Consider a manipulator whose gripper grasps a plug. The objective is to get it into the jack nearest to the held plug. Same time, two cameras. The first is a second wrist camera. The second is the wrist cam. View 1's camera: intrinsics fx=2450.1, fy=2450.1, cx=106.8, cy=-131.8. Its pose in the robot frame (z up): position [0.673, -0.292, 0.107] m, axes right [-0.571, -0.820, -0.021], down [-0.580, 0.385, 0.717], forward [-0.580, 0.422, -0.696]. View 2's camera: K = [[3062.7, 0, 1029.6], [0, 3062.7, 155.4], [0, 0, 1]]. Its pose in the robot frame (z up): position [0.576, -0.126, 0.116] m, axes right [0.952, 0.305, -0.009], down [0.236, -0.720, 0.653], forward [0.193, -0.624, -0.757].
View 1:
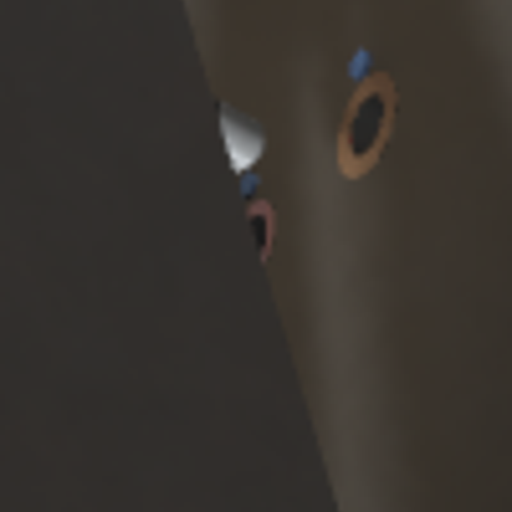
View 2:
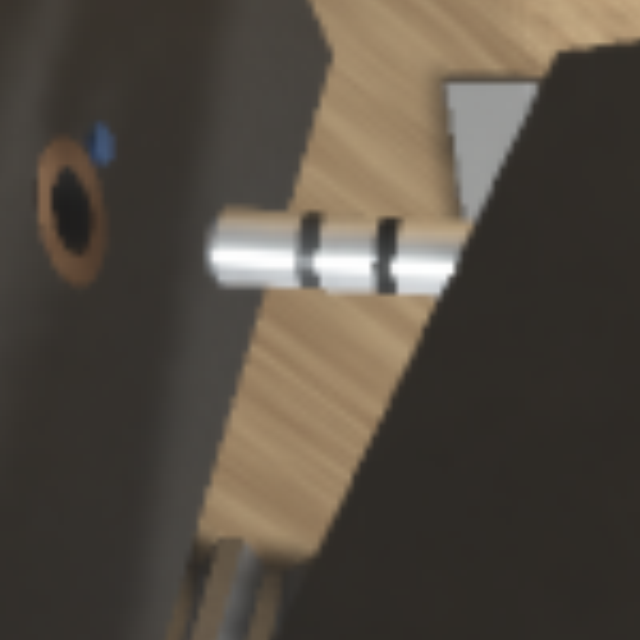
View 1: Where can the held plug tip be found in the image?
(250, 148)
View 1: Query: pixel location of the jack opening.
(366, 124)
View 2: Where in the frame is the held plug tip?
(213, 244)
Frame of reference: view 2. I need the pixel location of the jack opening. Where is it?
(71, 211)
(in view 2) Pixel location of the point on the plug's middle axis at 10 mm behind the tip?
(430, 257)
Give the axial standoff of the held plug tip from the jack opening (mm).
8.4 mm
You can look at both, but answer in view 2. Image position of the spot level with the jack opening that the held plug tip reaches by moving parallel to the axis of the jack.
(41, 267)
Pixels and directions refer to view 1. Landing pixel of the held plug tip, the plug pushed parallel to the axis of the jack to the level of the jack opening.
(365, 187)
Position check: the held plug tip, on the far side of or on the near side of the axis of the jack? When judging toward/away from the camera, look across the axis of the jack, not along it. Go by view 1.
near side
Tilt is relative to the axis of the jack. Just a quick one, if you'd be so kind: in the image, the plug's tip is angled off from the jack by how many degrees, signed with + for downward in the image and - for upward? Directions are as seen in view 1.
+9°
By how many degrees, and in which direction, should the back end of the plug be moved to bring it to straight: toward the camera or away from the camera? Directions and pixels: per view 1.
11°, away from the camera
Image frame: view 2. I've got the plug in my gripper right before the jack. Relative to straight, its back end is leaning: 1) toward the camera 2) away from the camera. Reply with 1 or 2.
2
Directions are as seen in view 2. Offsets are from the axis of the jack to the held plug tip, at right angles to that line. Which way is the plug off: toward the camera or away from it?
Toward the camera, 4.0 mm.
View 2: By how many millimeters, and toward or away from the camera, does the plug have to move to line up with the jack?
4.0 mm away from the camera.
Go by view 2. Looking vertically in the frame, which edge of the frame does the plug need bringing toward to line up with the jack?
The top edge
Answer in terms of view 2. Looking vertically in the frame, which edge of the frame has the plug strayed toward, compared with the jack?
The bottom edge
